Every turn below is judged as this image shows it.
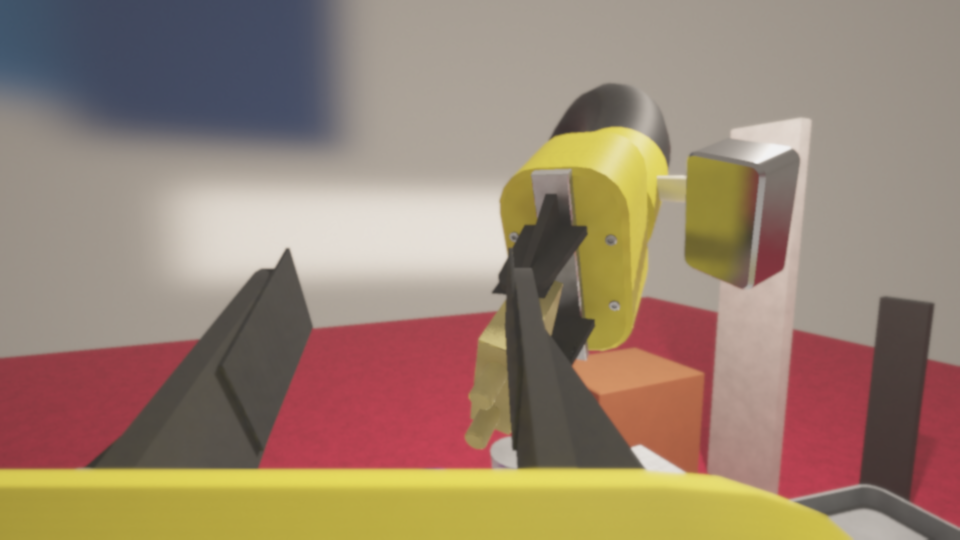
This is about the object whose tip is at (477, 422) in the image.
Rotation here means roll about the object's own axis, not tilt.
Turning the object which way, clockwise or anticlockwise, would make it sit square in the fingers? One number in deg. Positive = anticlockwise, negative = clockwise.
17

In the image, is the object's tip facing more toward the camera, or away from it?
toward

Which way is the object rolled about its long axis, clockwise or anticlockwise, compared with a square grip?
clockwise
